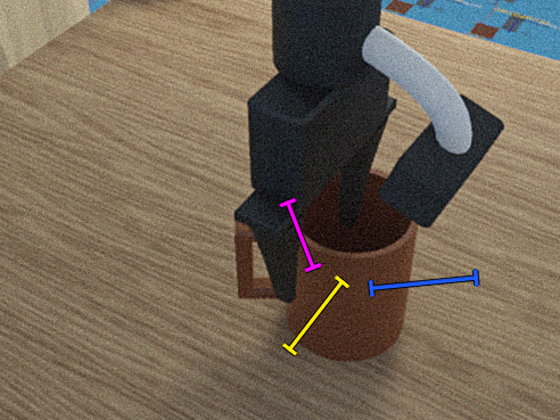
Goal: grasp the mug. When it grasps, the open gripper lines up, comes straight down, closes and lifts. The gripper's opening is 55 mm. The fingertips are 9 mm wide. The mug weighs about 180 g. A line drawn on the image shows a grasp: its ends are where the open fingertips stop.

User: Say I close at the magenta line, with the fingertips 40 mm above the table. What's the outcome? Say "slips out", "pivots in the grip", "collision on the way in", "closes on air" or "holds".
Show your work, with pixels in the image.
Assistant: Open fingertips: [287, 202] and [313, 267]
Way in: clear.
The fingers overlap it by 46 mm from their tips.
Width at the pads: 7 mm
Once gripped, the pads press on it head-on.
Weight: about 180 g
Center of mass: [336, 271], 28 mm horizontally from the middle of where it's gripped
The pads can hold that.
Answer: holds
